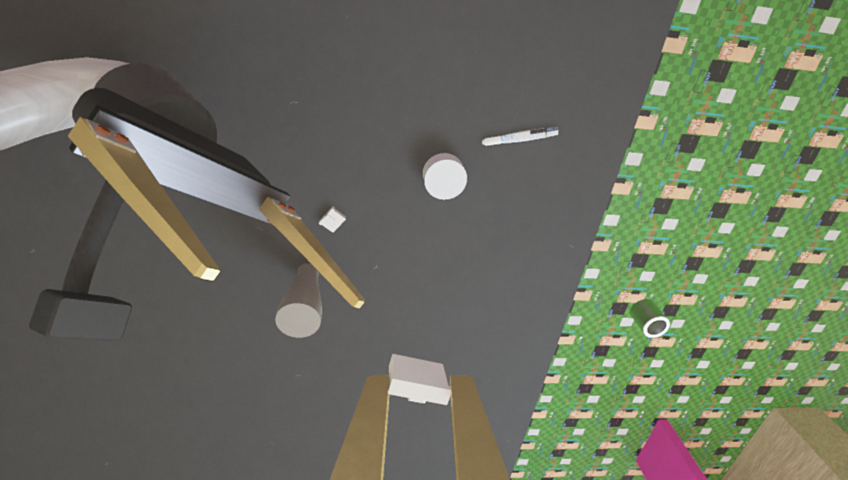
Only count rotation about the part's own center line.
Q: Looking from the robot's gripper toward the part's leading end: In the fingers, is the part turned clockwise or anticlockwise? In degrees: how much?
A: 17° clockwise
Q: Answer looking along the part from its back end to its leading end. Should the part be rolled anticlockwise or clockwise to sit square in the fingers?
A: Anticlockwise
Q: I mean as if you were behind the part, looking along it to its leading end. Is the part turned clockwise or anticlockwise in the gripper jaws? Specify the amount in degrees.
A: 17° clockwise
